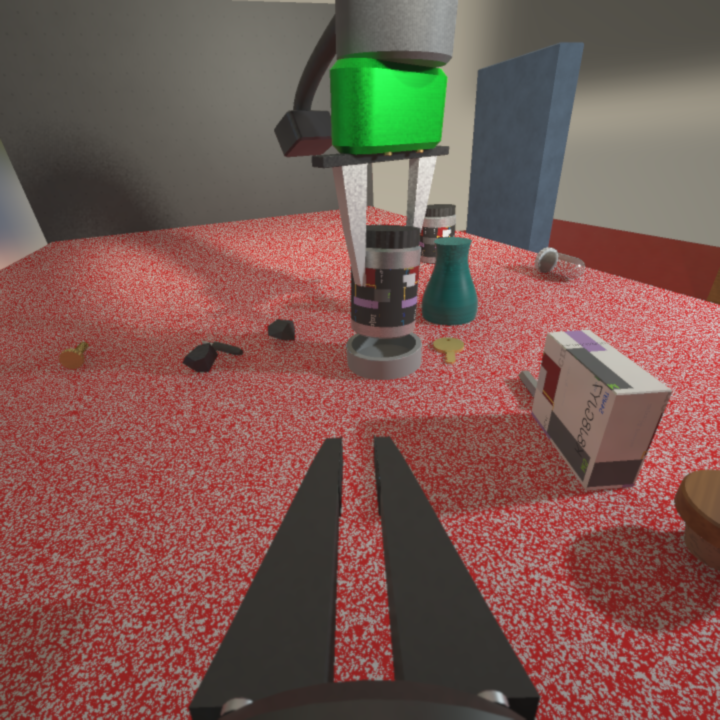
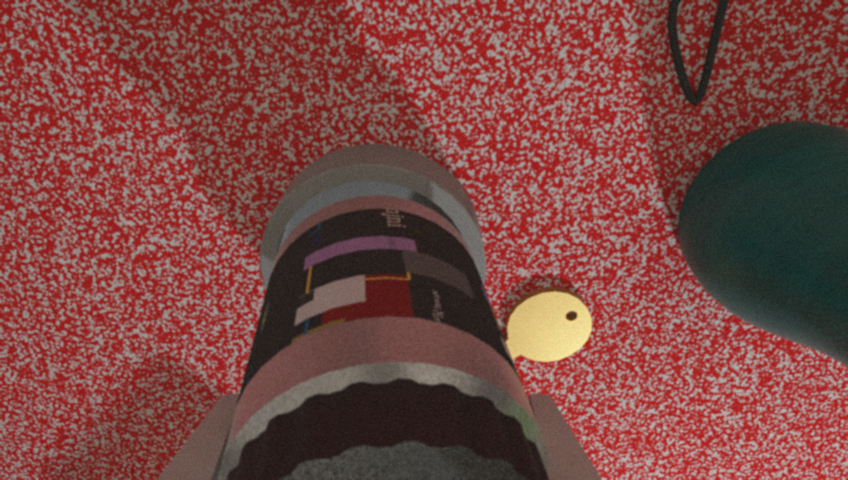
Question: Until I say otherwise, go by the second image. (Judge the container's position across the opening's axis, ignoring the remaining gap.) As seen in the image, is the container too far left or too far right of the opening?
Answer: Too far right
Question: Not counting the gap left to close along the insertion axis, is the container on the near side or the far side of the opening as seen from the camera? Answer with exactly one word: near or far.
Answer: near
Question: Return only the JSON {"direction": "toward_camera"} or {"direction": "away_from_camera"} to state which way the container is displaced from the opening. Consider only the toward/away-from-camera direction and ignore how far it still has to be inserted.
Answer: {"direction": "toward_camera"}
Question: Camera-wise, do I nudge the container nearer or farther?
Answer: farther
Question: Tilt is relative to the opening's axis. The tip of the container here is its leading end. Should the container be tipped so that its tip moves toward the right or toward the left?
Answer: Its tip should move toward the right.
